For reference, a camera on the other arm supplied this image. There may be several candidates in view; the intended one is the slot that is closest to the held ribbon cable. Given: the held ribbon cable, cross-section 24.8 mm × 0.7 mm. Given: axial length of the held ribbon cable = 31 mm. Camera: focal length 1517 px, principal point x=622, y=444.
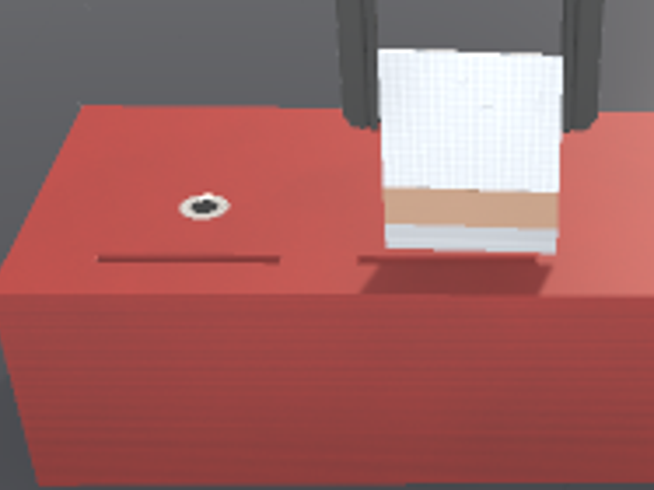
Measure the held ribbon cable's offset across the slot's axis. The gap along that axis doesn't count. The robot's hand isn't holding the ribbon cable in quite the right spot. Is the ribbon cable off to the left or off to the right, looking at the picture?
It's off to the right.
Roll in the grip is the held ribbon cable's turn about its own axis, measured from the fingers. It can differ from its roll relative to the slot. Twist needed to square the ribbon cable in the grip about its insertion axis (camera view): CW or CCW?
CCW
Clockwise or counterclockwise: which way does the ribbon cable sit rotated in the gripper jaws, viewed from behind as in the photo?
Clockwise
